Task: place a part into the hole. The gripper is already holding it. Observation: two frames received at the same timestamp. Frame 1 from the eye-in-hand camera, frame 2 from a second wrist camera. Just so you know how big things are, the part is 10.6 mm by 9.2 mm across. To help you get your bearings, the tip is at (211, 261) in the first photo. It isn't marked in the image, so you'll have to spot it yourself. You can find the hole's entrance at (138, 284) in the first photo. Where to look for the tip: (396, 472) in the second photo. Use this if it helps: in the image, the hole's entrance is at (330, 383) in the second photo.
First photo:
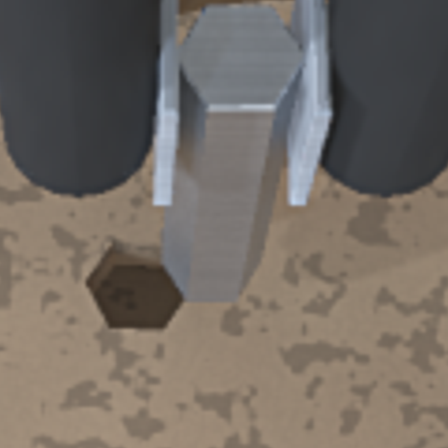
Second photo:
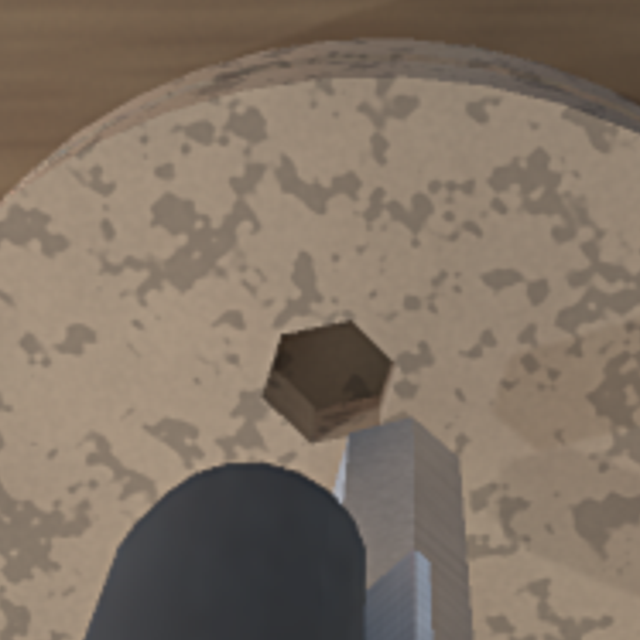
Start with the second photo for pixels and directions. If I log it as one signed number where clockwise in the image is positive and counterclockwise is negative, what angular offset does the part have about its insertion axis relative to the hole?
-3°

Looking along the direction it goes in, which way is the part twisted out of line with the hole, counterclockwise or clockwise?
It's twisted 3° counterclockwise out of line.

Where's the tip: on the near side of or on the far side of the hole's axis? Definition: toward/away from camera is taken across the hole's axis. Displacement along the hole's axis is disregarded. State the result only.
far side

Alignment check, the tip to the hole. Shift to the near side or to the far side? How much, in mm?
near side, 4.9 mm

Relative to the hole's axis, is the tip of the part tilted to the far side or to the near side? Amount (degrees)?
0°

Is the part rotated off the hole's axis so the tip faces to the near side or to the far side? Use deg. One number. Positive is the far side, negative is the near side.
0
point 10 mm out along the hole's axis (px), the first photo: (139, 249)
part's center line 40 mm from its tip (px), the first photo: (237, 75)
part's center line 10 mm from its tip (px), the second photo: (395, 534)
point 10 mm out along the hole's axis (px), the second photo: (324, 434)
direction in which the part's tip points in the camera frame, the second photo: [0.01, -0.33, 0.94]
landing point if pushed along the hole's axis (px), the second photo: (396, 439)
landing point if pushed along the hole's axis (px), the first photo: (208, 283)
